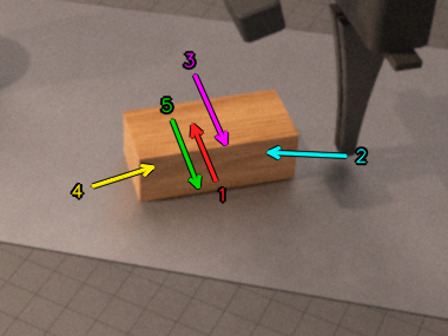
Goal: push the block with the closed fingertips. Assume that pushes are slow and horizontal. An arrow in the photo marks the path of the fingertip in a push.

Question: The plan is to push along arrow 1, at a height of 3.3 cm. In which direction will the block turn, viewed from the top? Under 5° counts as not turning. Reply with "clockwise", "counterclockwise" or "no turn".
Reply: clockwise
